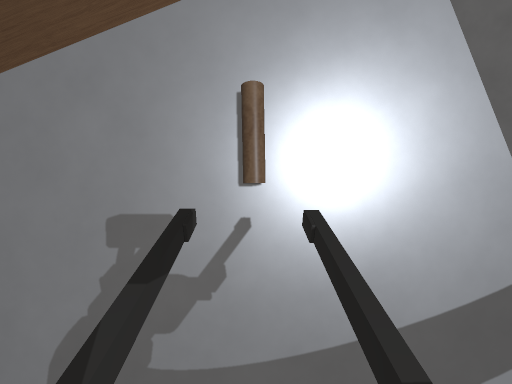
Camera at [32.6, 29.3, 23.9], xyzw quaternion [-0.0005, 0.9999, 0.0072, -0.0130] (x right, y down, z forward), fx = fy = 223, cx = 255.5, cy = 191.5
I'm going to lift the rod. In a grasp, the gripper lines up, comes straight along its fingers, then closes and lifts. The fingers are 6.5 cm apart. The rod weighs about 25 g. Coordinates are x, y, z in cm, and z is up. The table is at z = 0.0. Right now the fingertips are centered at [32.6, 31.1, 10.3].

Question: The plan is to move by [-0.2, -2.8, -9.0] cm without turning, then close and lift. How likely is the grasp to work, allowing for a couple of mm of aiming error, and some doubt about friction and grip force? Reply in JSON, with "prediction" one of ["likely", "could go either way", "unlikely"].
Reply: {"prediction": "likely"}
